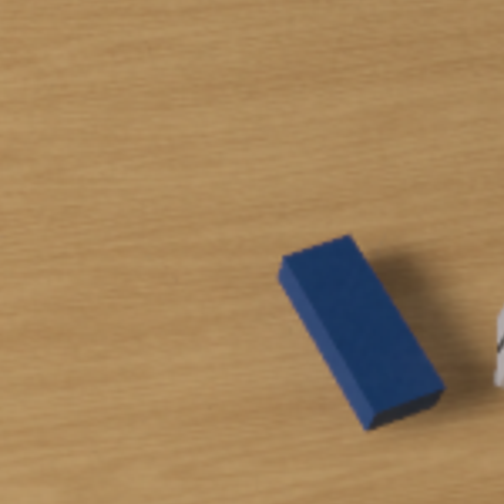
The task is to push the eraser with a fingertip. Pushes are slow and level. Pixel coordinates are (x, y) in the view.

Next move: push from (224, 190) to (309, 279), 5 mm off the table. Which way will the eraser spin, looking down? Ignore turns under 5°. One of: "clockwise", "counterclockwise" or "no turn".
no turn
